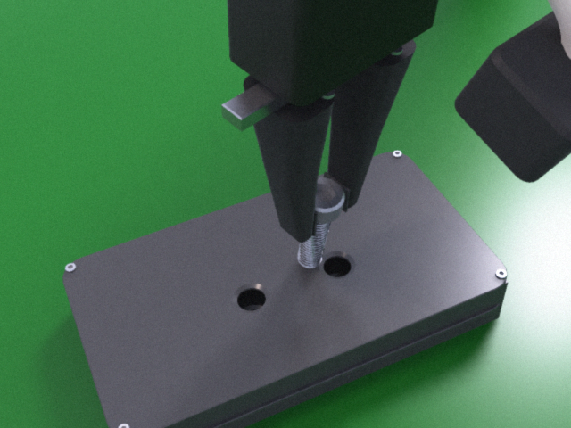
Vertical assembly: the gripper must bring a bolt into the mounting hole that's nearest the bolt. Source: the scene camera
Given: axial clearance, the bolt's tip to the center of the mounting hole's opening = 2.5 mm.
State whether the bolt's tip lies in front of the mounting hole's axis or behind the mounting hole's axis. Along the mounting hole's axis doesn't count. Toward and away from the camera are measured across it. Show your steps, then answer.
Lower end at (309, 258), mounting hole at (337, 264)
Gap along the axis ≈ 2.5 mm
Pushed straight in, it lands at (309, 261)
Its miss has a component of 3.6 px away from the viewer
Scale that way ≈ 1.59 px/mm
Offset = 3.6 / 1.59 = 2.3 mm
Answer: behind
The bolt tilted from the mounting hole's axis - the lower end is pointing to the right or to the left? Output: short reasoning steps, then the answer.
Lower end at (309, 258)
50 mm back along its center line: (322, 196)
If it were straight, that would be at (306, 181)
The difference has a component of 16.1 px to the right
At about 2.36 px/mm, that's 16.1 / 2.36 = 6.8 mm
Its back end leans asin(6.8 / 50) = 8° that way, so its lower end points to the left
Answer: left
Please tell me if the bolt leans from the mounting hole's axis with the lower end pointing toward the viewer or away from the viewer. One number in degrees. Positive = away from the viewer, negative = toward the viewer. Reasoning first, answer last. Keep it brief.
If it were straight, the bolt would be seen about 41° from end-on
It's seen about 32° from end-on
Its back end leans 41 - 32 = 9° toward the viewer, so its lower end points away from the viewer
Answer: +9
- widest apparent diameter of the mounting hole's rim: 28 px
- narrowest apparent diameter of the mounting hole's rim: 21 px
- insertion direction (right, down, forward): [0.05, 0.69, 0.72]
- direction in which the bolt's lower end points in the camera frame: [-0.09, 0.57, 0.82]
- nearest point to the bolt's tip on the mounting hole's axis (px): (337, 261)
